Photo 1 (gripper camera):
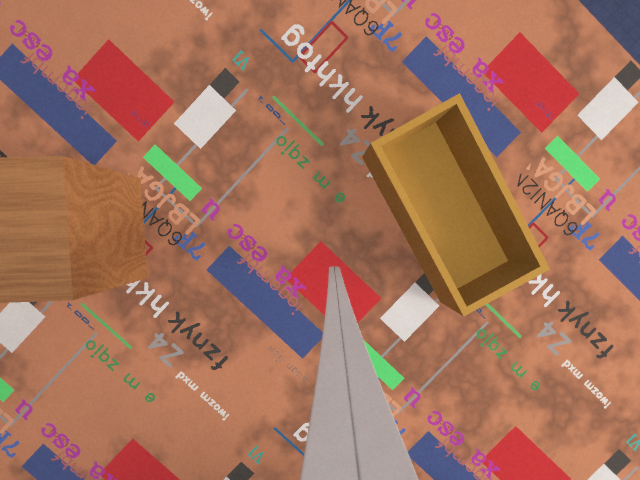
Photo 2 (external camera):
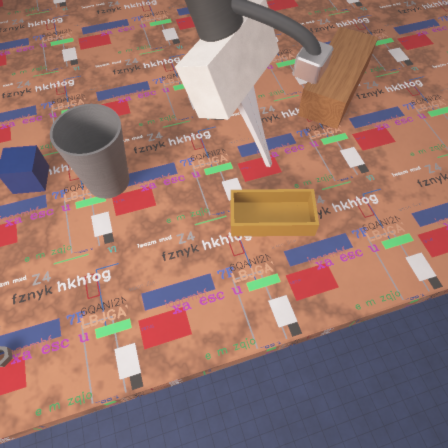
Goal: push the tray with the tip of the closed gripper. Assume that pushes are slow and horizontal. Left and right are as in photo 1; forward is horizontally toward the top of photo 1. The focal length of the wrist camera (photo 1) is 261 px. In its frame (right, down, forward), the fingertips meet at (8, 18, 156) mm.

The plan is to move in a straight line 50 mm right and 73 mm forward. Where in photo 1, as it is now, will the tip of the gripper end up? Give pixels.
(420, 146)

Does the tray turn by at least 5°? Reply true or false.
true
